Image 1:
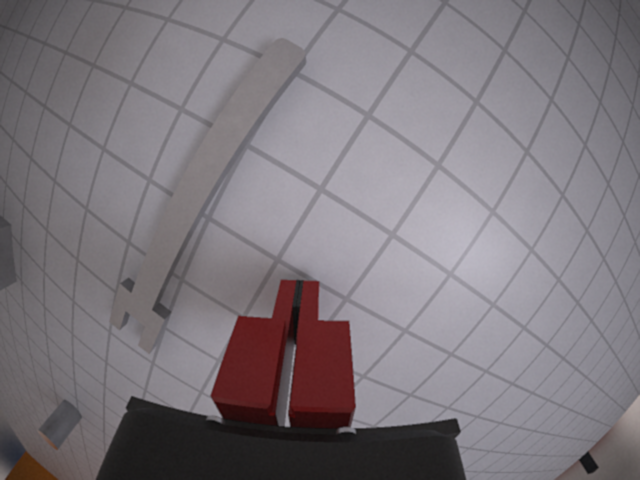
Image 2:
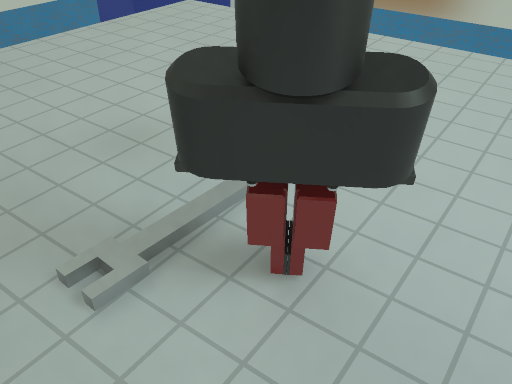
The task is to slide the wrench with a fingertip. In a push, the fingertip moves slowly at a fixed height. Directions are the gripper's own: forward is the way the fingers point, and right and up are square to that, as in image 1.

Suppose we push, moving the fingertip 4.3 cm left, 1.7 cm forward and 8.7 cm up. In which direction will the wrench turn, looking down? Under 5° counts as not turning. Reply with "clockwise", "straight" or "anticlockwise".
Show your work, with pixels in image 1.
The push goes from [300, 299] to [203, 104].
In image 1, it goes mostly up.
The center of mass is at [175, 230].
The push's line passes right of the center of mass.
Pushing up, right of the center of mass, turns it counterclockwise.
Answer: anticlockwise

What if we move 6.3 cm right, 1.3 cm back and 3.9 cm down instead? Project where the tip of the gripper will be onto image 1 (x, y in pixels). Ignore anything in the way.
[418, 370]

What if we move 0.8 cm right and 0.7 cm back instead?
[316, 311]

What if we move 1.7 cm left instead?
[263, 297]

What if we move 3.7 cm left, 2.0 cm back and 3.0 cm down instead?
[225, 366]
